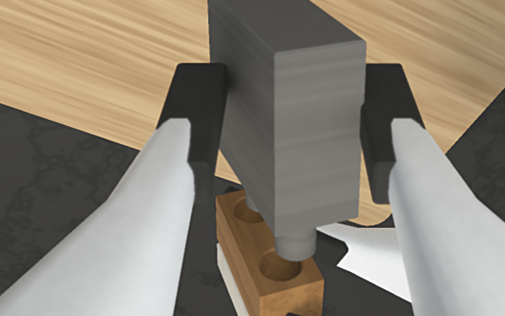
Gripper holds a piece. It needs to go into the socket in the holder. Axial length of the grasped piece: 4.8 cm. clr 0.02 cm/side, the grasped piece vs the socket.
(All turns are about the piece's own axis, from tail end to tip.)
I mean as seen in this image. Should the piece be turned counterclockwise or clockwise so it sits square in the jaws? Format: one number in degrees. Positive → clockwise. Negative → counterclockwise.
+22
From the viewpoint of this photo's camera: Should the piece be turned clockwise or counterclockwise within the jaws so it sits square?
clockwise
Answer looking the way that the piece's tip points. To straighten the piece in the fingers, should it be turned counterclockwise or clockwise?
clockwise
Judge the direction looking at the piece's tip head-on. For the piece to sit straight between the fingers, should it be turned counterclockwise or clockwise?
counterclockwise
